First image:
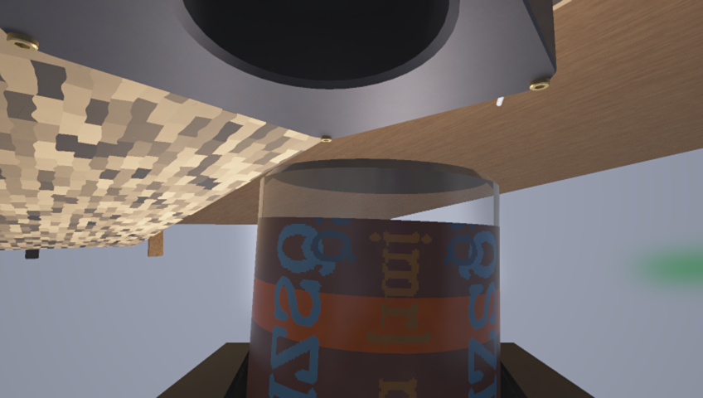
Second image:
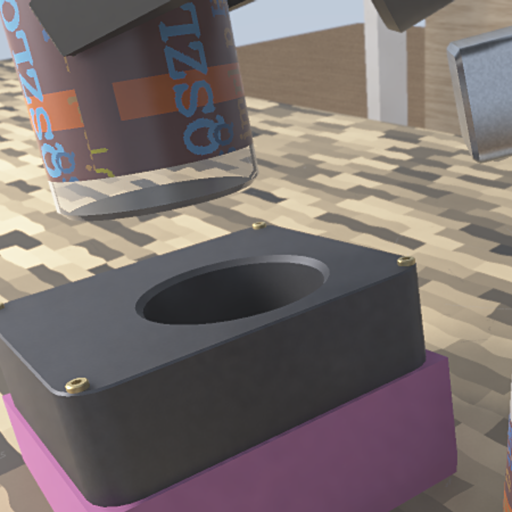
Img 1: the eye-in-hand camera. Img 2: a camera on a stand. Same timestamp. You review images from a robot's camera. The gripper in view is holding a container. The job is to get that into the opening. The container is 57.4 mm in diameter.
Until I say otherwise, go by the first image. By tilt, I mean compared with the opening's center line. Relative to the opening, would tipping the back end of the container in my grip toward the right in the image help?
Yes

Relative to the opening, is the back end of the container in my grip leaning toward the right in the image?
No

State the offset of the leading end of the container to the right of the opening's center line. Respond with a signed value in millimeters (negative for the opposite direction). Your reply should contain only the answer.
14.4

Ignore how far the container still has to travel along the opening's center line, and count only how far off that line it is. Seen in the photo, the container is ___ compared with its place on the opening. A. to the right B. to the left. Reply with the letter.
A

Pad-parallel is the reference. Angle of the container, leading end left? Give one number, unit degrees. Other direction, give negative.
-2

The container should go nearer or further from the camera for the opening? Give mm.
Nearer, 11.0 mm.

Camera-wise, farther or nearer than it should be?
Farther
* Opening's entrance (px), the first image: [319, 30]
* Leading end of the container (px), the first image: [376, 181]
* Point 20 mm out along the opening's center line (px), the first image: [317, 113]
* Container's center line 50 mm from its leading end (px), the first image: [370, 386]
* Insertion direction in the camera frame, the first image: [0.01, -0.99, 0.10]
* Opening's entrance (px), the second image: [232, 286]
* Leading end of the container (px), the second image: [161, 196]
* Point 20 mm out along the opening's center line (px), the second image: [220, 225]
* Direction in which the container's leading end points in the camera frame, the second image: [0.15, 0.92, 0.36]
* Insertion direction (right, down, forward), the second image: [0.15, 0.91, 0.39]
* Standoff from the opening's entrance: 33.8 mm
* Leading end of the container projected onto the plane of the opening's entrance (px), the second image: [187, 306]
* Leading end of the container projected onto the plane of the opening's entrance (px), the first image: [376, 56]
